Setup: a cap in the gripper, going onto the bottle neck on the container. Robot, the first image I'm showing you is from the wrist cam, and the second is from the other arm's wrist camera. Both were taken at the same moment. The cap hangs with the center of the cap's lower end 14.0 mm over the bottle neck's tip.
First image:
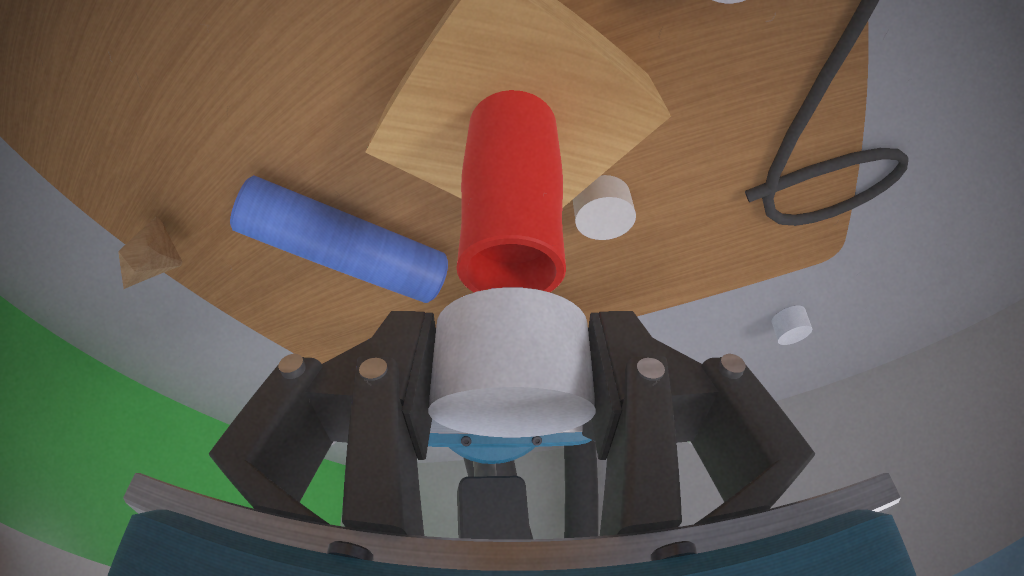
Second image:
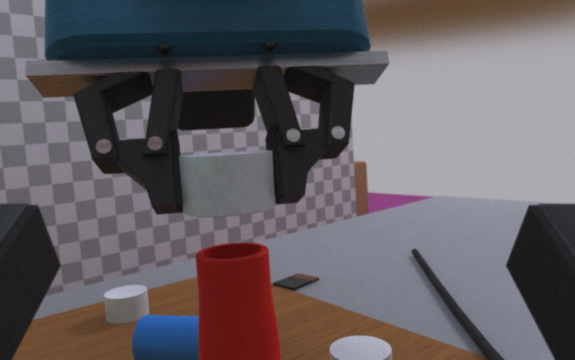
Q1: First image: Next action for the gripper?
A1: It's lined up and straight, so guide it straight on.
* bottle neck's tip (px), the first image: (511, 273)
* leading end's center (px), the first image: (511, 329)
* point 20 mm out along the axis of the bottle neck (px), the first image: (510, 356)
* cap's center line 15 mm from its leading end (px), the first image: (511, 400)
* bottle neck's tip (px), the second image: (232, 250)
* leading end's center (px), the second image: (229, 208)
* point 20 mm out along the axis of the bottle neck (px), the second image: (227, 190)
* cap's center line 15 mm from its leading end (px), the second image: (226, 163)
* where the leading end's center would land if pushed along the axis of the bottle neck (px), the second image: (233, 250)
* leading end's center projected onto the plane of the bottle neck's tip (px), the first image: (512, 273)
